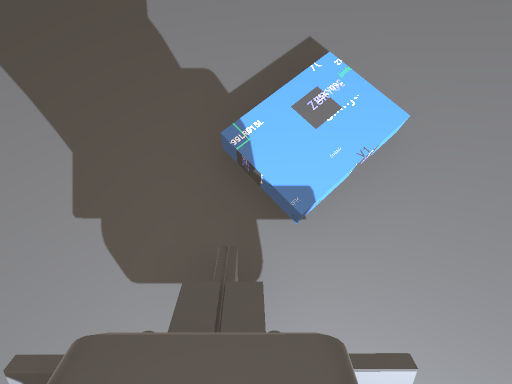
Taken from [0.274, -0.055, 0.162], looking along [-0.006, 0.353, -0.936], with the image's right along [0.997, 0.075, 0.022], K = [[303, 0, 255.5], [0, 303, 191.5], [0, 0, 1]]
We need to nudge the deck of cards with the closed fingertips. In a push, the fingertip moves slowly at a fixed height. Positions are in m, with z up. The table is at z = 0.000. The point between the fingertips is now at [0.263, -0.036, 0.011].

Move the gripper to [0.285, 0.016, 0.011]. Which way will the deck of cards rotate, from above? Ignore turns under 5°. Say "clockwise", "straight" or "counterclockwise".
straight

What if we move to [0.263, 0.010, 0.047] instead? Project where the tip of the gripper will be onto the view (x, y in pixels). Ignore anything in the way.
[234, 143]

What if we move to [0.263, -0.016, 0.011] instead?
[232, 222]
